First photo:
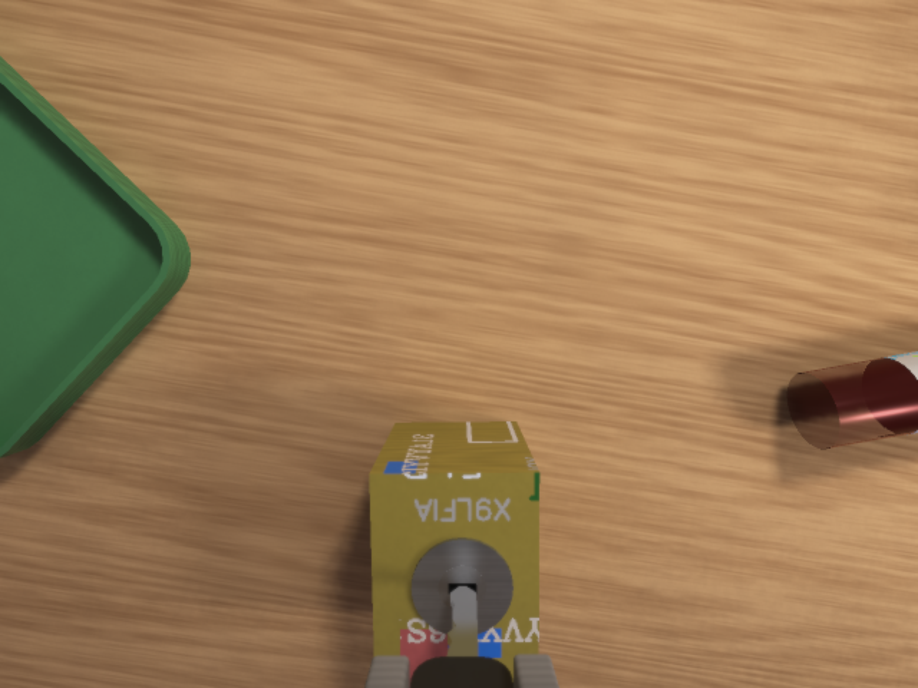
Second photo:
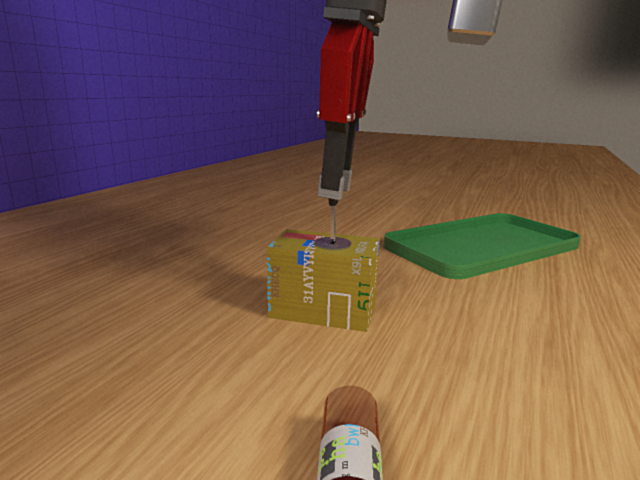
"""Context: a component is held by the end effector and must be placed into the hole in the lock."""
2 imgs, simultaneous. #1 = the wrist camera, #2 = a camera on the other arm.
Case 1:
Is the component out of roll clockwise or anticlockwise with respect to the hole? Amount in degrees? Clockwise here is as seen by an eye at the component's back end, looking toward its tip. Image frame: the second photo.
0°
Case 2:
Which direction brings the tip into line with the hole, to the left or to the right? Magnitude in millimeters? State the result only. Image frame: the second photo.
0 mm
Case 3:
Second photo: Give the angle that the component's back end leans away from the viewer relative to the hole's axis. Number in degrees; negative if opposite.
1
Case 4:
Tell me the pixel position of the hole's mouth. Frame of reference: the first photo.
[462, 588]
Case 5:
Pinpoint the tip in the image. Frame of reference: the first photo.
[462, 591]
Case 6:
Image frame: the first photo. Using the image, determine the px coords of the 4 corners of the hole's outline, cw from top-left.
[447, 583], [476, 582], [476, 594], [448, 594]
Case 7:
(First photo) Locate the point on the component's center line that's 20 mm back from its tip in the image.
[462, 639]
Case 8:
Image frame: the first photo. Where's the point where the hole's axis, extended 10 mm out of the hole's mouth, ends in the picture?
[462, 610]
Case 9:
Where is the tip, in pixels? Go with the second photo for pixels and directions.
[332, 241]
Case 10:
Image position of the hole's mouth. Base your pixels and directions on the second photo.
[332, 242]
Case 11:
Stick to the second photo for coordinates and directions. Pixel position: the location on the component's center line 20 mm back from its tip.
[333, 215]
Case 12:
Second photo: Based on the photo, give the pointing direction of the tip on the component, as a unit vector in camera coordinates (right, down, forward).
[-0.02, 0.95, 0.31]
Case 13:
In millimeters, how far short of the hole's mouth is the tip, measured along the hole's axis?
1 mm
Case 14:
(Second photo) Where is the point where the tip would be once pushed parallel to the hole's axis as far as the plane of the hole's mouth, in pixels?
[332, 242]
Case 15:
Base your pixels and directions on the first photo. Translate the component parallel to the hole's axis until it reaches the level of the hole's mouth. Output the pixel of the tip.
[462, 588]
